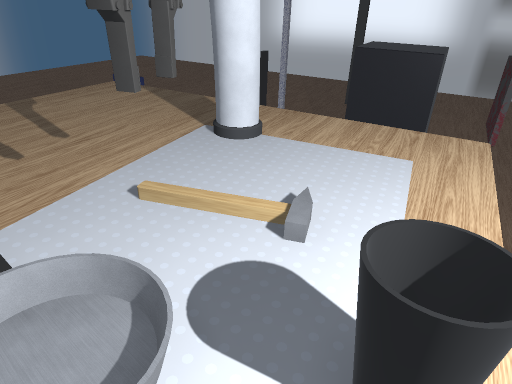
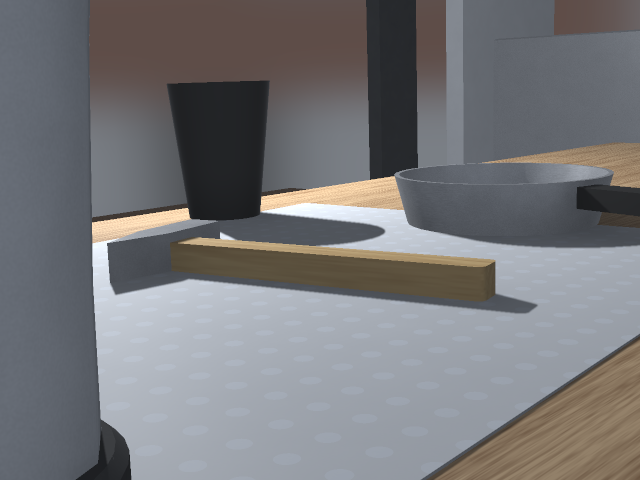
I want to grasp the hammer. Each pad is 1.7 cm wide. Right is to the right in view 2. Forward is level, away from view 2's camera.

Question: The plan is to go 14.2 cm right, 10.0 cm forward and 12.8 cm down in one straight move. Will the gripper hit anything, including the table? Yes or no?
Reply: Yes
